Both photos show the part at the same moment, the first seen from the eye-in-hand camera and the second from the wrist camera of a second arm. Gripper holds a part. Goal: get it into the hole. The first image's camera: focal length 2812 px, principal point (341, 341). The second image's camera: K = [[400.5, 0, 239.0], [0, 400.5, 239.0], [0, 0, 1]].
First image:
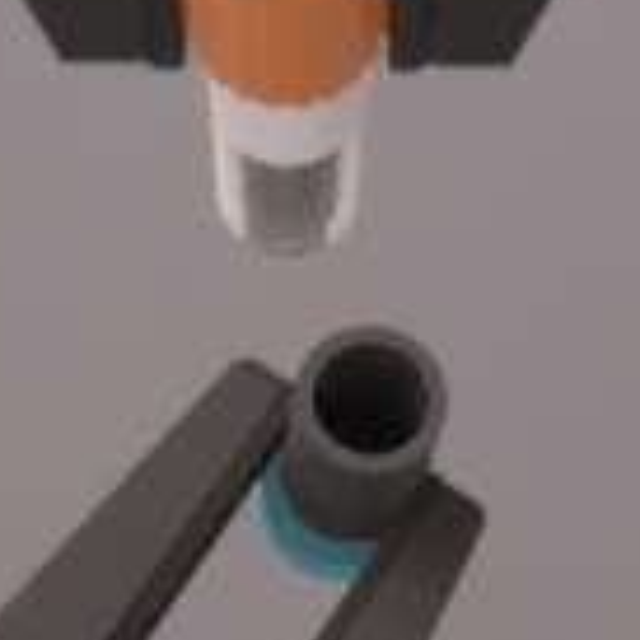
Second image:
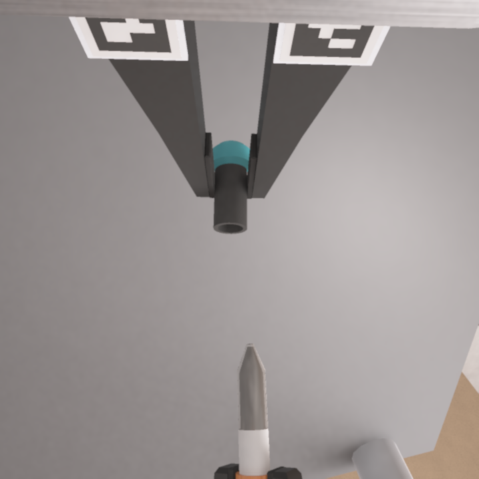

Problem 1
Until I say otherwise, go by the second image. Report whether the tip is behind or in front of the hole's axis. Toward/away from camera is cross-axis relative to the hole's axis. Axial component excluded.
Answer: in front
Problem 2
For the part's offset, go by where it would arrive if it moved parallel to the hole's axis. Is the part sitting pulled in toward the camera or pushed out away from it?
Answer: Pulled in toward the camera, 5.0 mm.
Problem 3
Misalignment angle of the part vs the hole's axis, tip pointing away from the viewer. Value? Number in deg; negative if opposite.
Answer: 2.7
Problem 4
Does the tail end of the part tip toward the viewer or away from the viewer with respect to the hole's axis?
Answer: toward
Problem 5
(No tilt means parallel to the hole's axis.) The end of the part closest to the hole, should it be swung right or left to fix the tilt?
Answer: It should be swung right.
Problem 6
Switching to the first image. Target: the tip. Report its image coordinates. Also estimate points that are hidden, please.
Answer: (288, 231)
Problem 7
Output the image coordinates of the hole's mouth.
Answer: (371, 398)
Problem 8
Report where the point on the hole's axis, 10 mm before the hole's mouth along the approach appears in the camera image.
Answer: (382, 357)
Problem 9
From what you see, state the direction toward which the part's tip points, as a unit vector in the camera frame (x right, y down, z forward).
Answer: [-0.02, 0.29, 0.96]
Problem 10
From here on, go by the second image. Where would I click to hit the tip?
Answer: (250, 344)
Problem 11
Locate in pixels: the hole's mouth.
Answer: (230, 228)
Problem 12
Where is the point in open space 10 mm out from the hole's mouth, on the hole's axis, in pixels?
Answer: (229, 257)
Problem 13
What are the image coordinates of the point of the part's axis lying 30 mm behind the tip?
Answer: (254, 460)
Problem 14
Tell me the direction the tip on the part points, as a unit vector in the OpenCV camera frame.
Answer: [-0.03, -0.94, 0.35]
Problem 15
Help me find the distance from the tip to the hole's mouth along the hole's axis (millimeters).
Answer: 37.4 mm
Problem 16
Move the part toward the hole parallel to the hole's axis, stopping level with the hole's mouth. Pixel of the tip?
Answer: (249, 223)
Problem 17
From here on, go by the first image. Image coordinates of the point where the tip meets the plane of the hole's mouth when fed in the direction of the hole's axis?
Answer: (261, 408)
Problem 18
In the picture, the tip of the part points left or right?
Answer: right
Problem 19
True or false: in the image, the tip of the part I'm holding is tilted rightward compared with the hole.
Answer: True
